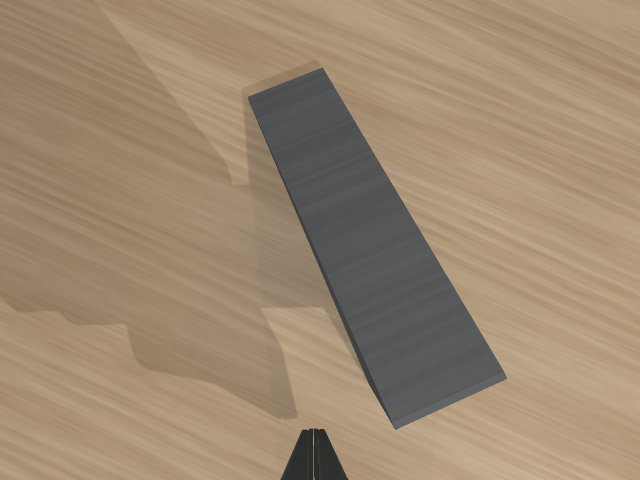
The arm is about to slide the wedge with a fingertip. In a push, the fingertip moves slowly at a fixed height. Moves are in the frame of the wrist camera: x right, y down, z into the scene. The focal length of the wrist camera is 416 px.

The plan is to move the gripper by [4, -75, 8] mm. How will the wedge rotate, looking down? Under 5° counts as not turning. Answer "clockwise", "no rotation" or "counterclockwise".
clockwise

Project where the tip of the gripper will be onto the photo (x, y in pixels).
[324, 227]

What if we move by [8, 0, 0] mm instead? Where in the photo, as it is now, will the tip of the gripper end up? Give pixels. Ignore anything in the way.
[337, 449]
